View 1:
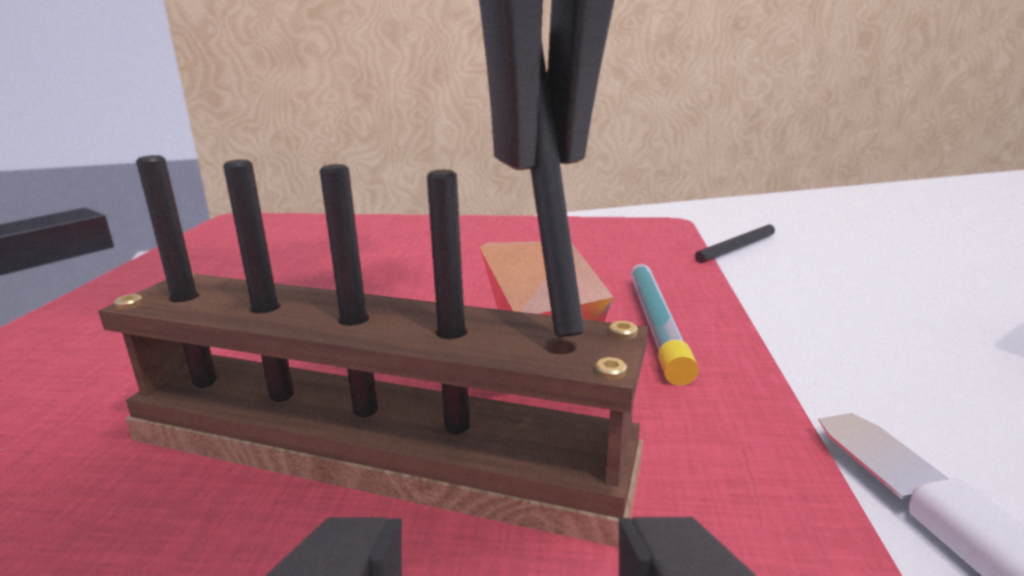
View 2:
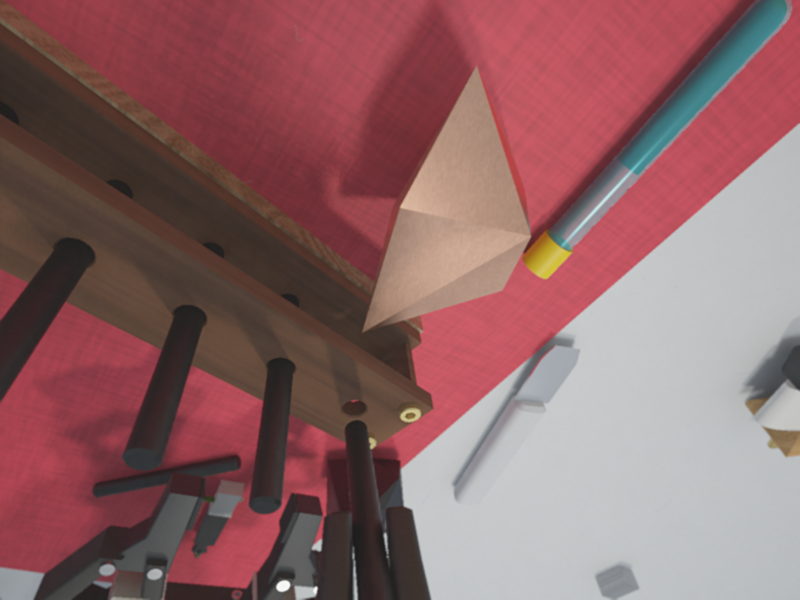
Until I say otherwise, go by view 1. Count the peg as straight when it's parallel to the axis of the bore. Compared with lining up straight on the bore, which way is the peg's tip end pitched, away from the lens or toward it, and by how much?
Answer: Toward the lens, 20°

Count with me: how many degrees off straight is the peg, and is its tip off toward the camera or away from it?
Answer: 20 degrees, toward the camera.

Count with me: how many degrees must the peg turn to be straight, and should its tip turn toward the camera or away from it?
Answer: 20 degrees, away from the camera.

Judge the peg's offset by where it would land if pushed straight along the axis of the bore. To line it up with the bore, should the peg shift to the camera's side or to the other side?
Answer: the other side

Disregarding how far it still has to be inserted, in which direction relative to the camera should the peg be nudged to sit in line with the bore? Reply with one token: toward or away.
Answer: away

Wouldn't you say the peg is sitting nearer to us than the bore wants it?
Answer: Yes

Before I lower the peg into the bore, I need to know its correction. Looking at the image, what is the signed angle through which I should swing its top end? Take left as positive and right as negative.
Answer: -9°

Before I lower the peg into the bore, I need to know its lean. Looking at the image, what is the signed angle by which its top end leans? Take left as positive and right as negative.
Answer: 9°

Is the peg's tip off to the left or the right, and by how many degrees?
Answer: The right, 9°

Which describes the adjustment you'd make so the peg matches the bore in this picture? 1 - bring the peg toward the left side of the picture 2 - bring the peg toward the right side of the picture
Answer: 1

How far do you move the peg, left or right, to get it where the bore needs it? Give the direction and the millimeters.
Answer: 2.3 mm left
